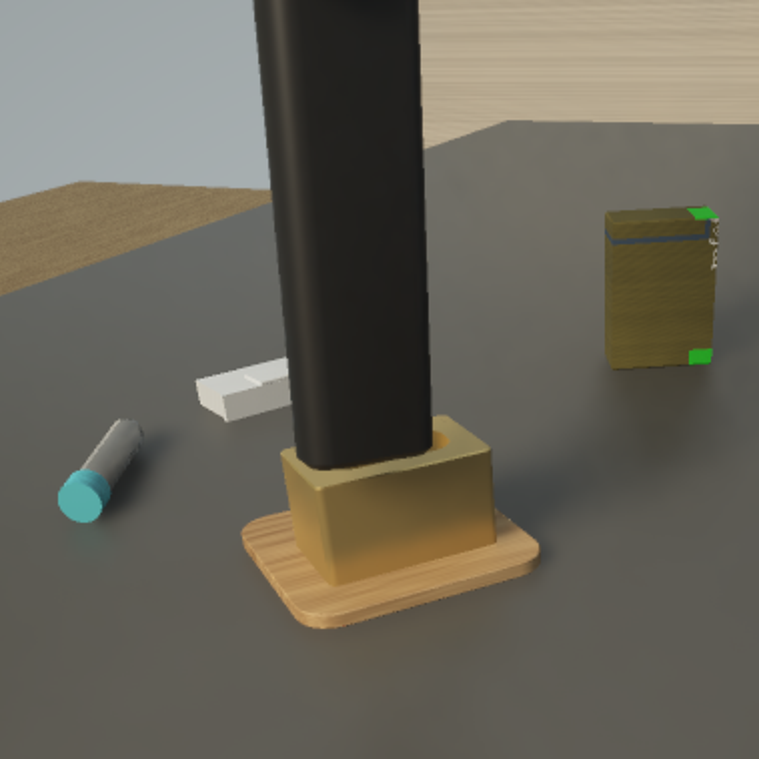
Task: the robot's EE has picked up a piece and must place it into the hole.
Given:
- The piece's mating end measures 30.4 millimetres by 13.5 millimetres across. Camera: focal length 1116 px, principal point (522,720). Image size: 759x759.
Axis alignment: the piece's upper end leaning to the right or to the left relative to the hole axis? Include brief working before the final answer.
Leading end at (366,456)
50 mm back along its center line: (350,207)
If it were straight, that would be at (334,211)
The difference has a component of 16.0 px to the right
At about 5.14 px/mm, that's 16.0 / 5.14 = 3.1 mm
Its upper end leans asin(3.1 / 50) = 4° that way, so its leading end points to the left
So: right
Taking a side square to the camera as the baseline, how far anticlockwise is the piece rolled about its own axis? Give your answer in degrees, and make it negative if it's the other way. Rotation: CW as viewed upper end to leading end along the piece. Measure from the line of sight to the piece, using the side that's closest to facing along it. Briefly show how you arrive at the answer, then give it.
Across its leading end, its midline runs from (307,466) to (422,447)
Square to the camera, that would run from (302,458) to (428,454)
So it's rolled about 23° anticlockwise
So: +23
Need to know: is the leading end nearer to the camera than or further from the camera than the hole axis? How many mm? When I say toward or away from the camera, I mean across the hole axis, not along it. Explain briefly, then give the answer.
Leading end at (366,456), hole at (385,449)
Gap along the axis ≈ 9.0 mm
Pushed straight in, it lands at (371,494)
Its miss has a component of 44.1 px nearer to the camera
Scale that way ≈ 1.65 px/mm
Offset = 44.1 / 1.65 = 26.7 mm
So: nearer, 26.7 mm
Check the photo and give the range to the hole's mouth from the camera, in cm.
28.3 cm
